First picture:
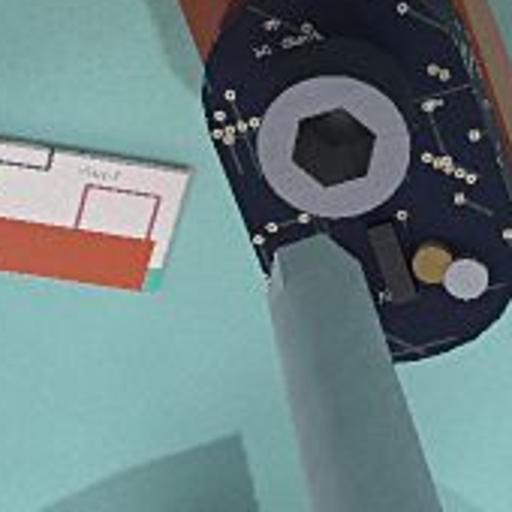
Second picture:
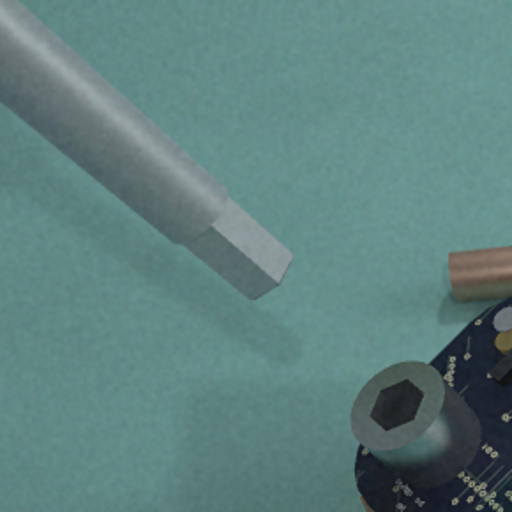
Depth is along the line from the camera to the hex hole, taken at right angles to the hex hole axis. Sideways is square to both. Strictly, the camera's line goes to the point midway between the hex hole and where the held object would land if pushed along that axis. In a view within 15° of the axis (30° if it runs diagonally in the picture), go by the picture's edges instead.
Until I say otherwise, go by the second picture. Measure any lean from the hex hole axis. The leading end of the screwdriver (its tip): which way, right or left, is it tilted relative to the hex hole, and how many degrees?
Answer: Right, 4.5°
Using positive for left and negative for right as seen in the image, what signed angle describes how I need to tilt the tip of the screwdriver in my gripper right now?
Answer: 4.5°
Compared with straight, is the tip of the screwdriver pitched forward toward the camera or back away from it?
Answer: The tip is pitched forward toward the camera.
